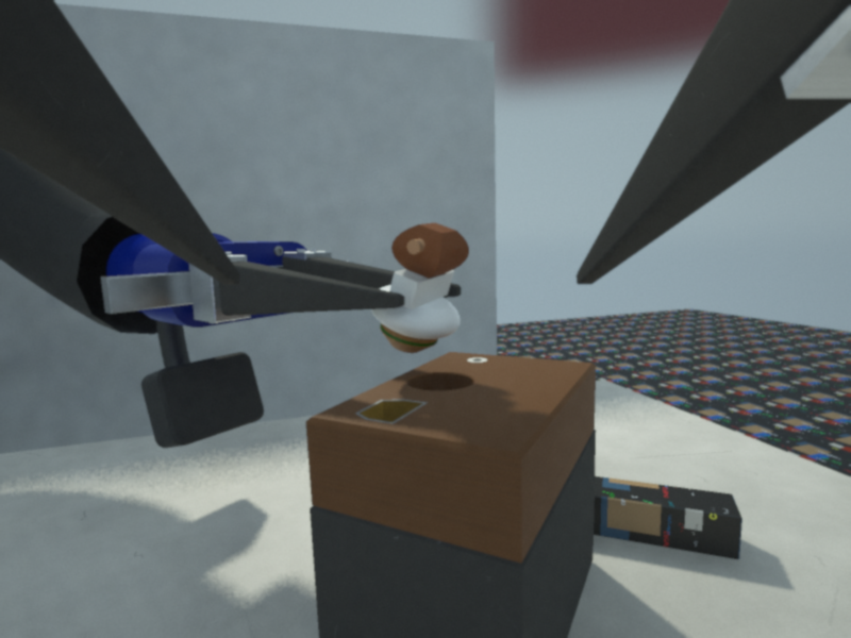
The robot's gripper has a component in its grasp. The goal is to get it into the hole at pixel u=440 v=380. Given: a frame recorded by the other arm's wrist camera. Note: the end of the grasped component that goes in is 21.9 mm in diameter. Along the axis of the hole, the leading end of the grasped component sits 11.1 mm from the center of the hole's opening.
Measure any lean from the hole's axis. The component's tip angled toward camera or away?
away
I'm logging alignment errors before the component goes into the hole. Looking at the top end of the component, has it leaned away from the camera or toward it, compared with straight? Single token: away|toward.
toward
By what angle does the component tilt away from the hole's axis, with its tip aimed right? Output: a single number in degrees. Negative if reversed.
-17
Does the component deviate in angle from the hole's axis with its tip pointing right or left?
left
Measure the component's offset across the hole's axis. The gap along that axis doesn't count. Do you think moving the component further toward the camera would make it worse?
No
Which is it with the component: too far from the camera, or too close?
Too far from the camera, 10.1 mm.
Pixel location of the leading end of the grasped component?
(405, 345)
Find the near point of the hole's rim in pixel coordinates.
(442, 390)
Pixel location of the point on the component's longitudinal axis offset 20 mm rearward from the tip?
(419, 296)
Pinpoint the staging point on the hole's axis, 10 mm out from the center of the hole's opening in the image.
(439, 353)
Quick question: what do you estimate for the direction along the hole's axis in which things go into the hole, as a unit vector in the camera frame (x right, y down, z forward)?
[0.03, 0.99, 0.16]
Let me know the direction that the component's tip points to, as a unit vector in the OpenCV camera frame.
[-0.26, 0.89, 0.37]
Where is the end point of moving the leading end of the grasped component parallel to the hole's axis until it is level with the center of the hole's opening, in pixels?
(406, 374)
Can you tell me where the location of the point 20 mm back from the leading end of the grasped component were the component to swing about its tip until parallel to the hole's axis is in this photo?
(403, 292)
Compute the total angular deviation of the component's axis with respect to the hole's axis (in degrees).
21
